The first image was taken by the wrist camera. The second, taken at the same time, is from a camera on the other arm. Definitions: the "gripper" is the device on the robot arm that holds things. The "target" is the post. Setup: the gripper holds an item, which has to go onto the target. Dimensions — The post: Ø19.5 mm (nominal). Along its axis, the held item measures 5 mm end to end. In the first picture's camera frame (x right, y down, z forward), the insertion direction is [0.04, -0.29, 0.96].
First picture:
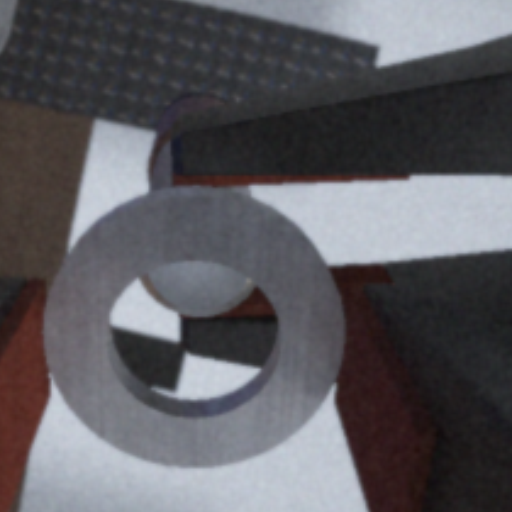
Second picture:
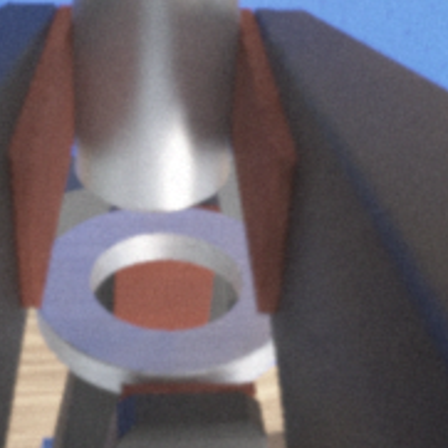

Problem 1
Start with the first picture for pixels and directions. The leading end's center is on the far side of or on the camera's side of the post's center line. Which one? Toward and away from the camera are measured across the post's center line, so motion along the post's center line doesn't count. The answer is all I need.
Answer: far side

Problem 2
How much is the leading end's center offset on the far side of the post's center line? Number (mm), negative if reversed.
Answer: +2.4

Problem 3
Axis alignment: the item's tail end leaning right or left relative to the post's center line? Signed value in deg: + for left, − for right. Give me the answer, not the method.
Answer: 0

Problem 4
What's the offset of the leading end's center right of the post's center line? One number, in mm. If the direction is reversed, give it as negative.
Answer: -0.5

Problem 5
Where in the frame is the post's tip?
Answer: [198, 261]

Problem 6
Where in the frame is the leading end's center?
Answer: [194, 326]

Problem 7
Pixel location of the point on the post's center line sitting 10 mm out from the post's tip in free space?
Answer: [198, 287]

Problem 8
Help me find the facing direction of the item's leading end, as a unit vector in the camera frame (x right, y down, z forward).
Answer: [0.04, -0.29, 0.96]

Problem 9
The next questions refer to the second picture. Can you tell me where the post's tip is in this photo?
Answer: [151, 178]

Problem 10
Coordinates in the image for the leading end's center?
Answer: [166, 279]

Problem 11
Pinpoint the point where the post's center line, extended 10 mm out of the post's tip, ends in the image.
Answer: [150, 239]

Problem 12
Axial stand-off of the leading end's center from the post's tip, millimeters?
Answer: 17.6 mm

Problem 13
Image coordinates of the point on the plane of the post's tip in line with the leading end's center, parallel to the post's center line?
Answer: [170, 176]

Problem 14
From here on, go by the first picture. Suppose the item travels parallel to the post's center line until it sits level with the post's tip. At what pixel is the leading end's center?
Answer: [195, 277]
